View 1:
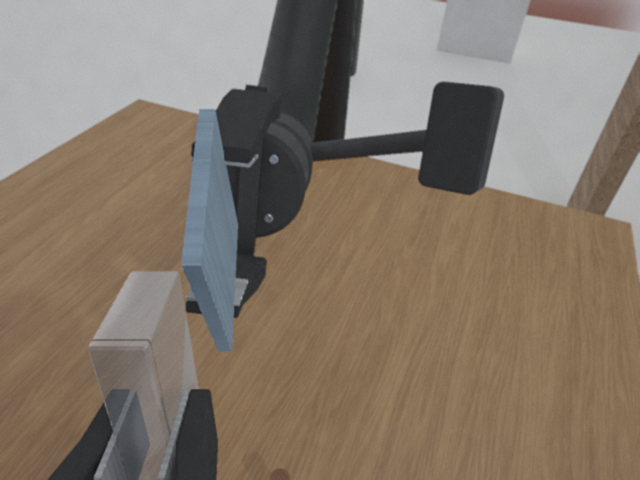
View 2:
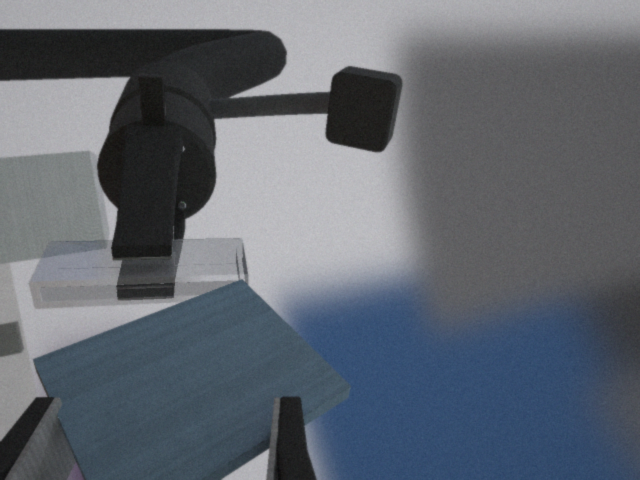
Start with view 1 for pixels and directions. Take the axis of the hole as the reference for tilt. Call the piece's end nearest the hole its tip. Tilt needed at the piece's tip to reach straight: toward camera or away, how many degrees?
Toward, 26°
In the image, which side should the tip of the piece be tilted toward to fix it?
Left
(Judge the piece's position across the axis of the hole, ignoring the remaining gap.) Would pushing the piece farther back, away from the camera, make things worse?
No
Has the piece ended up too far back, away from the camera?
No
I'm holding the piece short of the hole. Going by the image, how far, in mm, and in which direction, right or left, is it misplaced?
4.5 mm, right
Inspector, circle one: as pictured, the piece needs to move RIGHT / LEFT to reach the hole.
Left
